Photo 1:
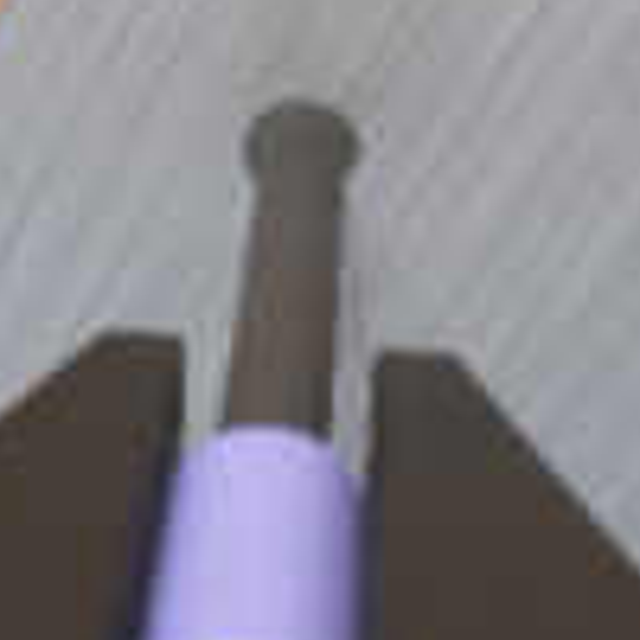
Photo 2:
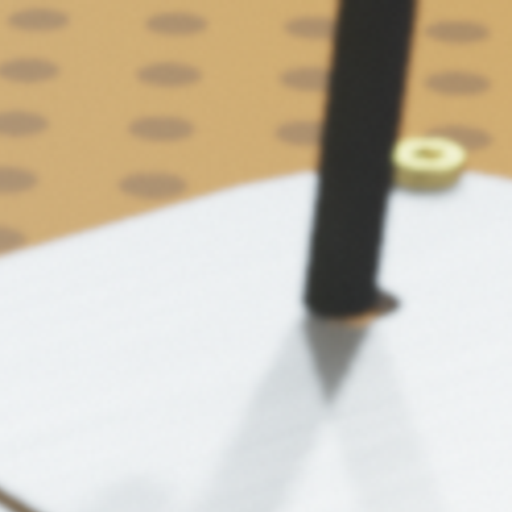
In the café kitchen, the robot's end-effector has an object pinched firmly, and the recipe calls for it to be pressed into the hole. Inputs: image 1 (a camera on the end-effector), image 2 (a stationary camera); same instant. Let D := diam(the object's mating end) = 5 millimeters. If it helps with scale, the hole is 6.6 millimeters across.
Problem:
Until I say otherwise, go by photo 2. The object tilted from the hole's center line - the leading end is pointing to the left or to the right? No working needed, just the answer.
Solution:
left
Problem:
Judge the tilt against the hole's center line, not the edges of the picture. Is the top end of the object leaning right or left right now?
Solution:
Right
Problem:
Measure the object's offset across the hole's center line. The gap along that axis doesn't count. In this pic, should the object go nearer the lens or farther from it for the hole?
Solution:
Farther
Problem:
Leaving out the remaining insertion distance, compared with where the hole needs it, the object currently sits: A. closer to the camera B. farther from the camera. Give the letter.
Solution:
A
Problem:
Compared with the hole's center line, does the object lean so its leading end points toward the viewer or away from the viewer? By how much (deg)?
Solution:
6° toward
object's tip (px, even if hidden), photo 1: x=300, y=192
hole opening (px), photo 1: x=301, y=152
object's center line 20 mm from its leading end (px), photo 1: x=283, y=351
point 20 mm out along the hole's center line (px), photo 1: x=281, y=343
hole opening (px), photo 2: x=351, y=302
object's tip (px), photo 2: x=337, y=310
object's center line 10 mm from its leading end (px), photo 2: x=357, y=155
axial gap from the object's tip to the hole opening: 0 mm
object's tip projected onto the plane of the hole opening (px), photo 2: x=336, y=316
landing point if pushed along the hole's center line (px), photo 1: x=300, y=189
